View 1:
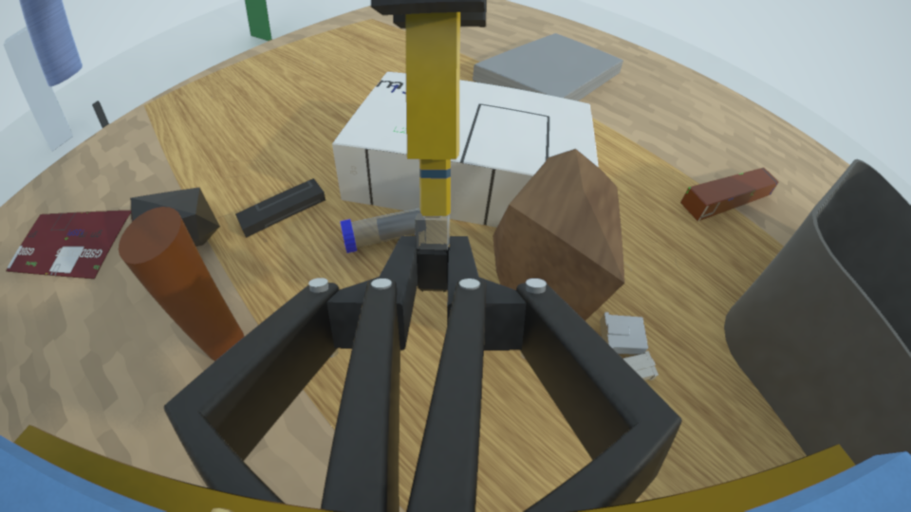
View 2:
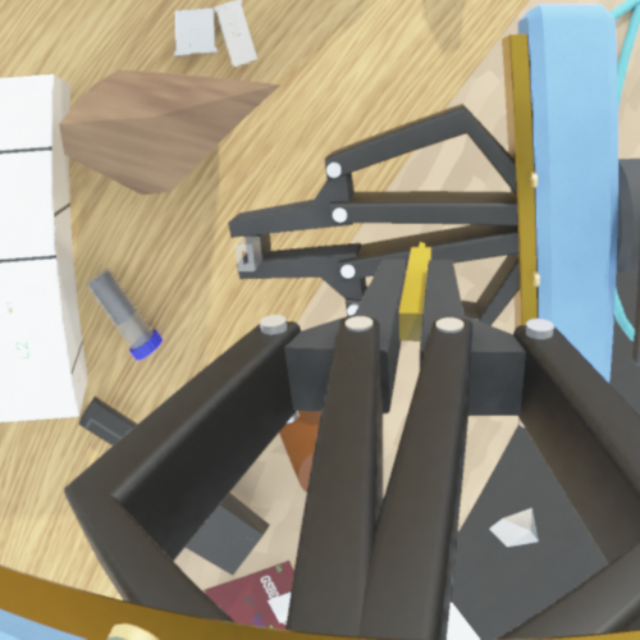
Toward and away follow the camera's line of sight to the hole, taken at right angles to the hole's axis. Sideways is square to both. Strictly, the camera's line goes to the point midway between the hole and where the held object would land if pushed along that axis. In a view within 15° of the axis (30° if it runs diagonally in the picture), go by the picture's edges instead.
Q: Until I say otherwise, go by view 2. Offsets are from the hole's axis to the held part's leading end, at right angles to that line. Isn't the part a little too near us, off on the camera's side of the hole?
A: Yes
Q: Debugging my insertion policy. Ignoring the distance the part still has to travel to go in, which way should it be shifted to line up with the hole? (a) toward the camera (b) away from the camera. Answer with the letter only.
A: b
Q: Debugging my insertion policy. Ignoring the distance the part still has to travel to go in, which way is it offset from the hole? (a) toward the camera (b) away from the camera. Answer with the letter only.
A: a
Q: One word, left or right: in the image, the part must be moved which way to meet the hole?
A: left
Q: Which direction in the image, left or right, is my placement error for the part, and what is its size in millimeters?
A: Right, 47.8 mm
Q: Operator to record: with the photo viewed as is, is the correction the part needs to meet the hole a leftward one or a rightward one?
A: Leftward
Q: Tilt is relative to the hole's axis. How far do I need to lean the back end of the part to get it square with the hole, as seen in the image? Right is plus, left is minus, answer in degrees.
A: 2°
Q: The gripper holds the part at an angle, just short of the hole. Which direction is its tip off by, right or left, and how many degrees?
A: Right, 2 degrees
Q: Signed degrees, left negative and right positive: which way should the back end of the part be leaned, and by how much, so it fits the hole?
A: +2°
